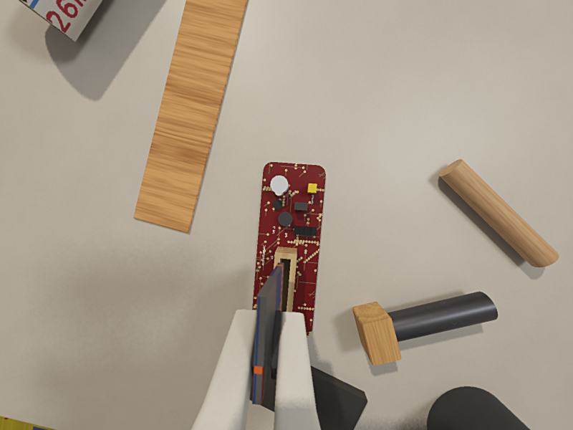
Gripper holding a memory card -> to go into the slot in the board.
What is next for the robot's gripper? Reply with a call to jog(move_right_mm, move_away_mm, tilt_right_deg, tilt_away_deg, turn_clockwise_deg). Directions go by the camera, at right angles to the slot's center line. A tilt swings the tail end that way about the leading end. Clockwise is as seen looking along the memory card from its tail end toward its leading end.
jog(0.9, 1.8, 3, -1, 2)
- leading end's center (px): (279, 296)
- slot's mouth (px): (282, 291)
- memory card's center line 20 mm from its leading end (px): (269, 324)
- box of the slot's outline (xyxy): [274, 258, 290, 324]
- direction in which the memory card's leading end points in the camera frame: [0.11, -0.02, 0.99]
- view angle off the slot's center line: 19.6°
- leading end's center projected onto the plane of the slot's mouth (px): (281, 286)
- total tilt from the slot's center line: 3.5°
